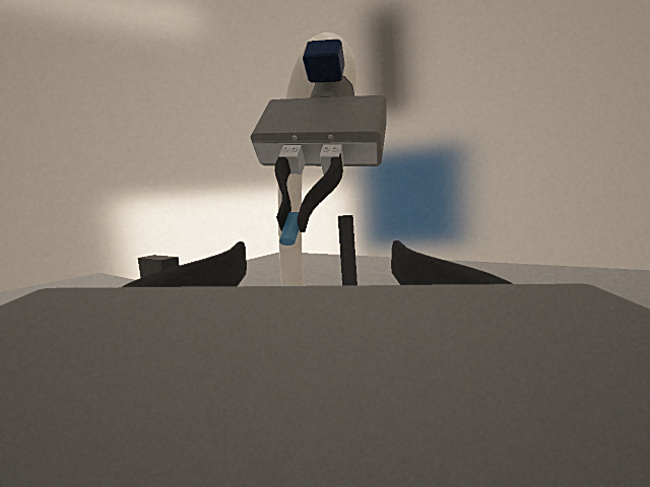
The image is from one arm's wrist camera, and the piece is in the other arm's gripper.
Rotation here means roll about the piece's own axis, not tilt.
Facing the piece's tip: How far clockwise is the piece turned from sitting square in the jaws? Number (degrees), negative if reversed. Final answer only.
-8
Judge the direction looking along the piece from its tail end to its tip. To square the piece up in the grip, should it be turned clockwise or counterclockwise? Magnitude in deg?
counterclockwise, 8 degrees
